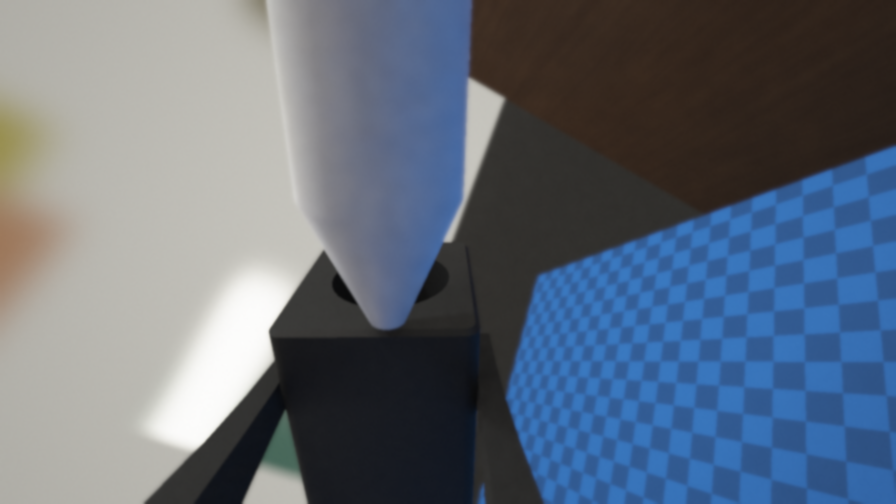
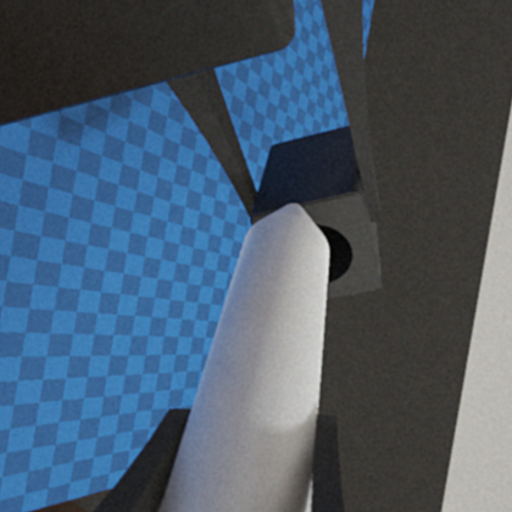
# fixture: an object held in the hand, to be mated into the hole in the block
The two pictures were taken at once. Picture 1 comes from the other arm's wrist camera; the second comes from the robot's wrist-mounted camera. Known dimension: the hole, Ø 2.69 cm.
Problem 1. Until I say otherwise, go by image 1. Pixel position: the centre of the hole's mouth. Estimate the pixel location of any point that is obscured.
(391, 276)
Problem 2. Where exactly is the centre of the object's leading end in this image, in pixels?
(388, 319)
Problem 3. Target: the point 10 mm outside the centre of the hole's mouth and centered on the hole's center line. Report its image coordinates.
(388, 236)
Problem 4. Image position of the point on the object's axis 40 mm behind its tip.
(376, 77)
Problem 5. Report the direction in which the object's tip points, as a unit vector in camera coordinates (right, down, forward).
[-0.02, 0.92, 0.40]
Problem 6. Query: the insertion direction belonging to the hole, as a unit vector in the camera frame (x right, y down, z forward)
[0.00, 0.91, 0.41]
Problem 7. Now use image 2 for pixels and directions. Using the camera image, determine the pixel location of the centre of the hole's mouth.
(316, 255)
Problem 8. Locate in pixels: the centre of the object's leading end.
(293, 211)
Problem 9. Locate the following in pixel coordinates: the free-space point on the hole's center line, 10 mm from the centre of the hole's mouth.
(314, 272)
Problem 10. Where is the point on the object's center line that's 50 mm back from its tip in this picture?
(274, 312)
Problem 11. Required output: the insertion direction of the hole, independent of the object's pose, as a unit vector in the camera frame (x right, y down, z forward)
[0.03, -0.66, 0.75]
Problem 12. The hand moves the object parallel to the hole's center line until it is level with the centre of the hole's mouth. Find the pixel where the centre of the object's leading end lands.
(294, 208)
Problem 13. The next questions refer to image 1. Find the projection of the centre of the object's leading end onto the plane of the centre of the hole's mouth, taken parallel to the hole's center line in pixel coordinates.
(388, 329)
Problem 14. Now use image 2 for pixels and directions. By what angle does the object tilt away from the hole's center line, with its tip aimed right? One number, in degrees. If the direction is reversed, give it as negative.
+1.0
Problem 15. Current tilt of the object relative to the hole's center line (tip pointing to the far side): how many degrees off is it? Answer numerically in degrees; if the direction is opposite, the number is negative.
-0.9
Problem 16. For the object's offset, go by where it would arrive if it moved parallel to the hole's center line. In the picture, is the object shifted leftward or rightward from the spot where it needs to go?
It's shifted leftward.
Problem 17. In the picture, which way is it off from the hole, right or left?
left
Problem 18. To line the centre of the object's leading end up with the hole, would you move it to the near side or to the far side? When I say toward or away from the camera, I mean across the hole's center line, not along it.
Far side
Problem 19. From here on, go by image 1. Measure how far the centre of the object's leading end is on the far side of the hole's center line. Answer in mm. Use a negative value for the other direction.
-20.8
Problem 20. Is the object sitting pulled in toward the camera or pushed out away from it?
Pulled in toward the camera, 20.8 mm.
